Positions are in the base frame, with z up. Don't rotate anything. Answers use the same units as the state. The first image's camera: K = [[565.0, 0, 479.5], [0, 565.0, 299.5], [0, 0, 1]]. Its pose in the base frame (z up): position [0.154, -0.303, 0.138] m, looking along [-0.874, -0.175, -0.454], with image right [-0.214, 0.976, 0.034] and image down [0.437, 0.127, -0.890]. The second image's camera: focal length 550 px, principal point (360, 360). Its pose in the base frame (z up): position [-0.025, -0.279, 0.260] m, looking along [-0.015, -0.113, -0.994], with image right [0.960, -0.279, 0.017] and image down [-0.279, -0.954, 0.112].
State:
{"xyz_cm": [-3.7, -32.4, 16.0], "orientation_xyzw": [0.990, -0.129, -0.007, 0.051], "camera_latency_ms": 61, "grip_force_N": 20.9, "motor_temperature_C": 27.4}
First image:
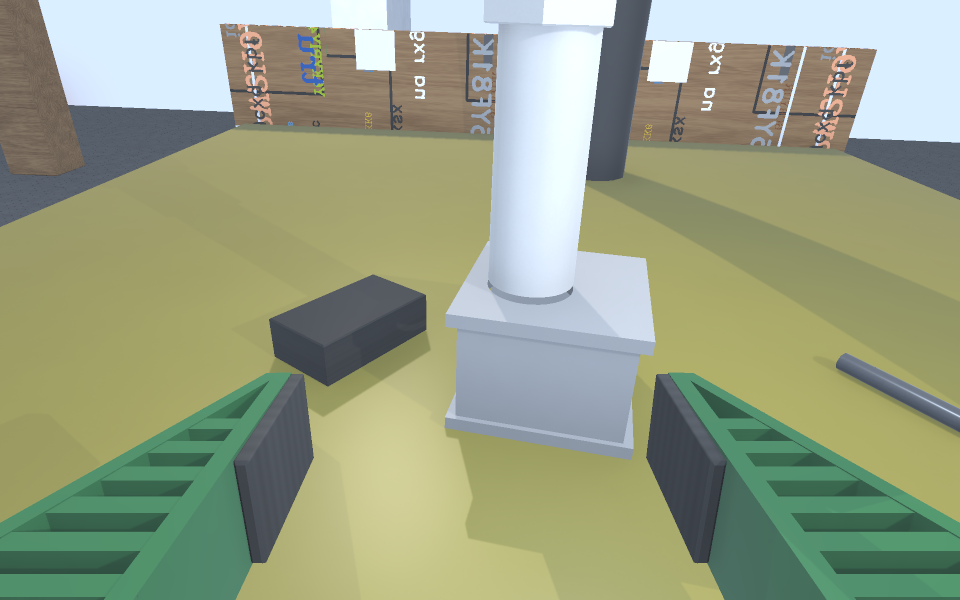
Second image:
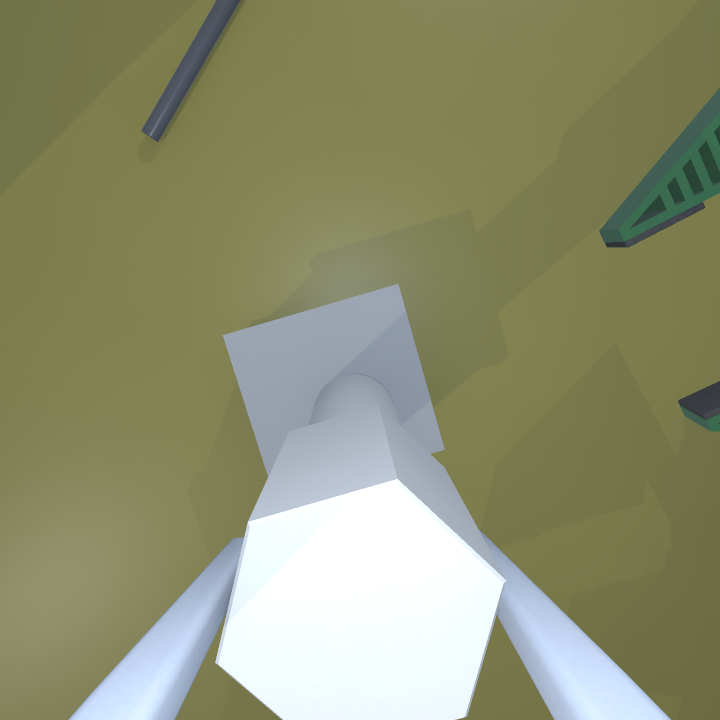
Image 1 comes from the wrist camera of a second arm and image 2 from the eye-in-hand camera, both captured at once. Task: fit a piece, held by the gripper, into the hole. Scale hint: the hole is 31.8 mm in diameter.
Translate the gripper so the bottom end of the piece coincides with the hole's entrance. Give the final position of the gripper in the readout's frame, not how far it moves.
[-3.7, -32.4, 15.7]
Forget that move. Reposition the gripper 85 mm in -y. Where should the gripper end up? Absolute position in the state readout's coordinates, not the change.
[-3.7, -40.9, 16.0]
